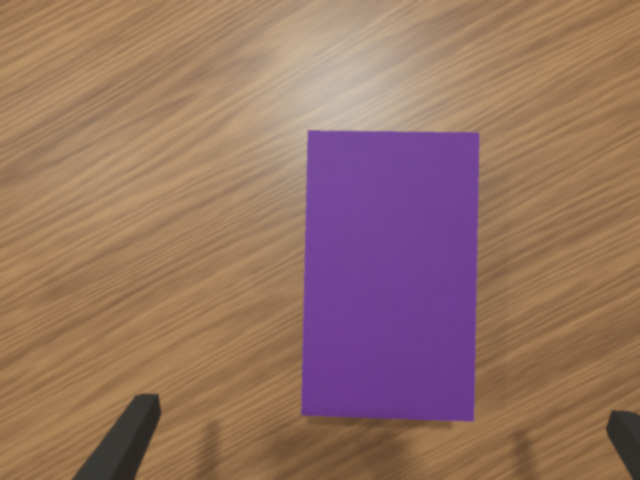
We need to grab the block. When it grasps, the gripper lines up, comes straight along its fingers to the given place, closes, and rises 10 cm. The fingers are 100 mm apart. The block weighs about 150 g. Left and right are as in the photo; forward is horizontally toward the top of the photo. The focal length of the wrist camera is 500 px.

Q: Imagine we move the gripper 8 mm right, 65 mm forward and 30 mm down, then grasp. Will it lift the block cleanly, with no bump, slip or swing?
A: No.

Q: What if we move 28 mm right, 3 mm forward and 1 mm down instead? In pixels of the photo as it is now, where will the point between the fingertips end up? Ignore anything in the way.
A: (506, 398)

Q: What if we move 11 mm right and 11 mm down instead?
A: (423, 396)
